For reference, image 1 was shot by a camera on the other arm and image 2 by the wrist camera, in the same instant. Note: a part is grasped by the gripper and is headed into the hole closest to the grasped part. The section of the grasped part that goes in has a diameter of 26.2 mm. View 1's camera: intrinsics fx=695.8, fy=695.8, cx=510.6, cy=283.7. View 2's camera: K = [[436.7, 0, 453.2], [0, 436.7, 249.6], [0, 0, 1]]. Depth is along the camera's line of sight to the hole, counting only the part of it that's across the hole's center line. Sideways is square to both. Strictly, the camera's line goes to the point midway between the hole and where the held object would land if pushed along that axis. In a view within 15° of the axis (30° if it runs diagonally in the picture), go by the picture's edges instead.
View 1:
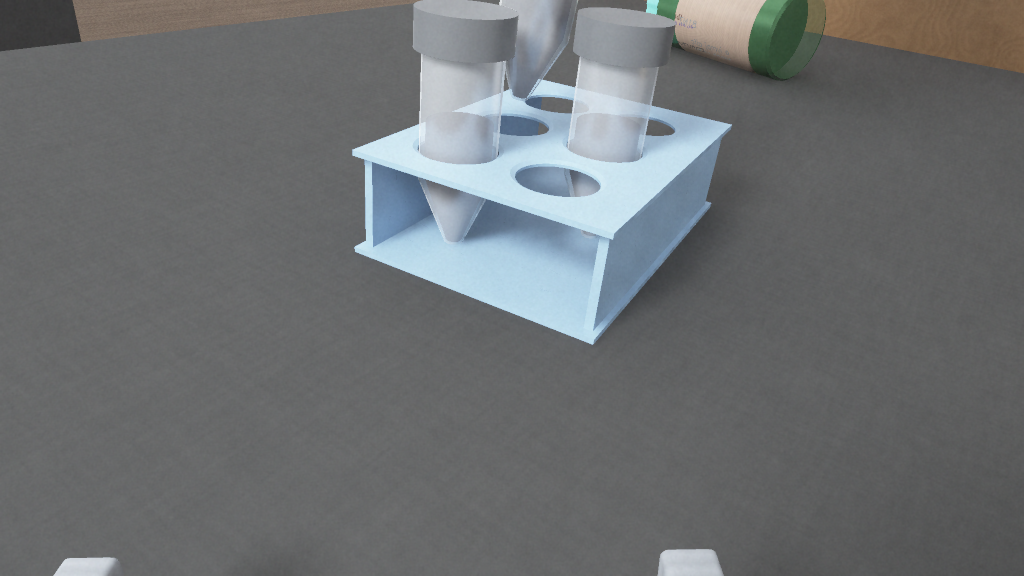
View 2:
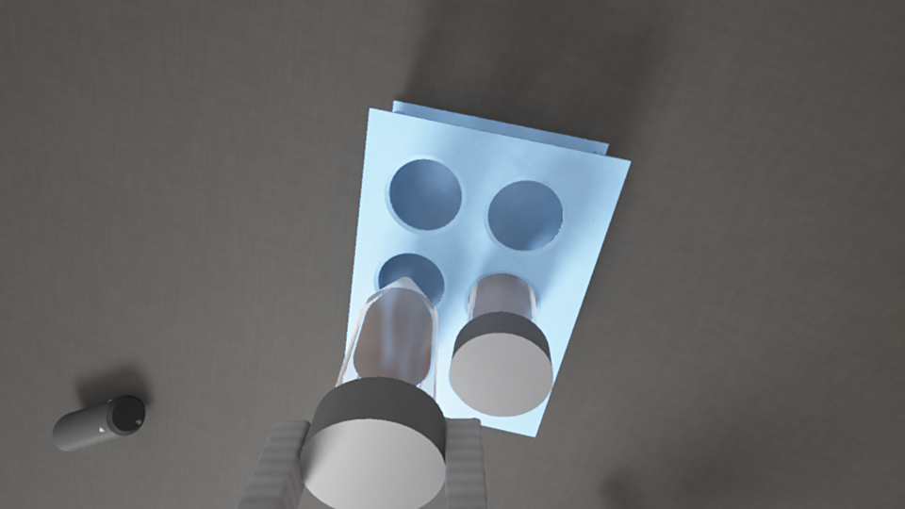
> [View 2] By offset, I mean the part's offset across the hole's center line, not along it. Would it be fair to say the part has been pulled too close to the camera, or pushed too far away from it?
pulled
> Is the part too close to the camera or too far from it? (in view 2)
Too close
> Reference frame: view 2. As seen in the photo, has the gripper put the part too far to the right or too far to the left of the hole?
It has put it too far to the left.
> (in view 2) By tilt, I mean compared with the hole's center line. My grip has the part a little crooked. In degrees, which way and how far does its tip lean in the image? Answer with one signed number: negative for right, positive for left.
8°
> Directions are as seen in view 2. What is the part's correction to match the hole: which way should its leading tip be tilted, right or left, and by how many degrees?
Right, 8 degrees
